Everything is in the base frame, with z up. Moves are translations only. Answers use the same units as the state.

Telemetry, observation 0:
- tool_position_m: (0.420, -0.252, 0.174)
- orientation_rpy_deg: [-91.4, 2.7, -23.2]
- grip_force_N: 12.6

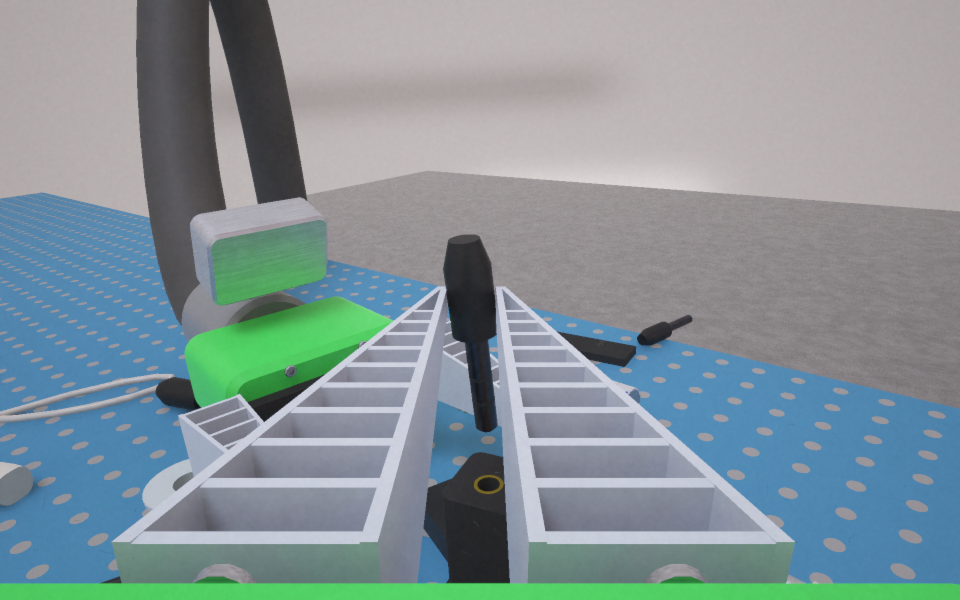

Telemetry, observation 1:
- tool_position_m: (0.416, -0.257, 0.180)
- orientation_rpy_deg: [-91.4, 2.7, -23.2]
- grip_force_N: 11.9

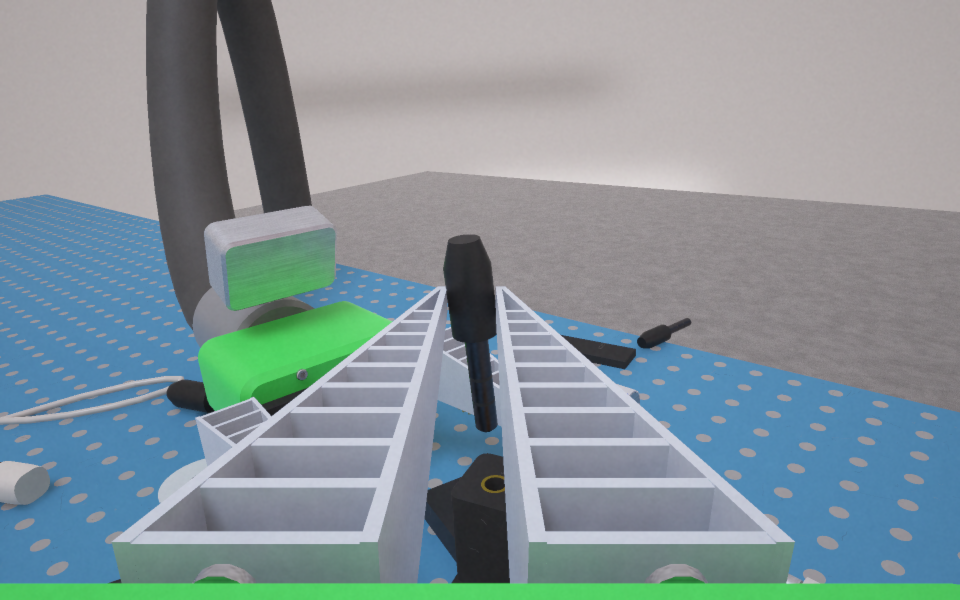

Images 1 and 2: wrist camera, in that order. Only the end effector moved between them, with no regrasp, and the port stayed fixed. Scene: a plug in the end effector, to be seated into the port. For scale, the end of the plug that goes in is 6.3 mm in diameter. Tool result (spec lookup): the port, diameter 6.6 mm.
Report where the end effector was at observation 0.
(0.420, -0.252, 0.174)

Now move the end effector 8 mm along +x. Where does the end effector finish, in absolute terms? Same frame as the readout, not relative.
(0.424, -0.257, 0.180)
